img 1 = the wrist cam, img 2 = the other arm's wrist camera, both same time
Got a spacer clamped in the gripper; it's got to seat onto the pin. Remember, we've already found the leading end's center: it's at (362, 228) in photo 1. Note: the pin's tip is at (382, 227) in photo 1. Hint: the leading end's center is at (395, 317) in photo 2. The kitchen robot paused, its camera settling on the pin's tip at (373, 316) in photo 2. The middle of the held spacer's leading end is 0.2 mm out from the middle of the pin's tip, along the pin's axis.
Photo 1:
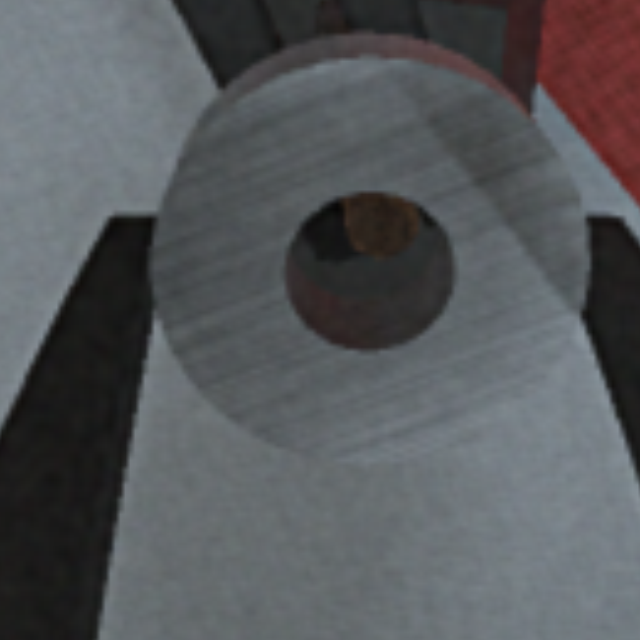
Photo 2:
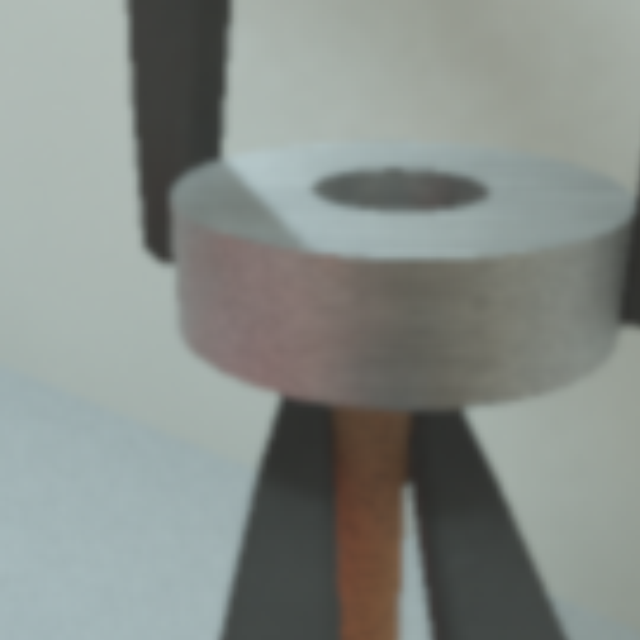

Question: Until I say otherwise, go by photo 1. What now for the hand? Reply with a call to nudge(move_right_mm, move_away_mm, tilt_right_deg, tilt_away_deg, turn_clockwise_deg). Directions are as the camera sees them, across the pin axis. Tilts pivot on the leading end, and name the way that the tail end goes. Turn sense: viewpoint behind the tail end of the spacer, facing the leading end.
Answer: nudge(2.3, 0.4, 0, 0, 0)
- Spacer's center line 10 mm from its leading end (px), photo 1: (367, 260)
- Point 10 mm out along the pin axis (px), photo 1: (389, 258)
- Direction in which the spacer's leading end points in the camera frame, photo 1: [0.00, -0.32, 0.95]
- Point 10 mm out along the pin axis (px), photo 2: (376, 224)
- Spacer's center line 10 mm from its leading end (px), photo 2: (398, 225)
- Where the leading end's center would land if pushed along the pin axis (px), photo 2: (395, 319)
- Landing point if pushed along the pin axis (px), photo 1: (362, 227)
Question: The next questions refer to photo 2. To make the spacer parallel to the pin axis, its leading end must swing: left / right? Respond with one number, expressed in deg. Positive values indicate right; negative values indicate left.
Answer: 0.0
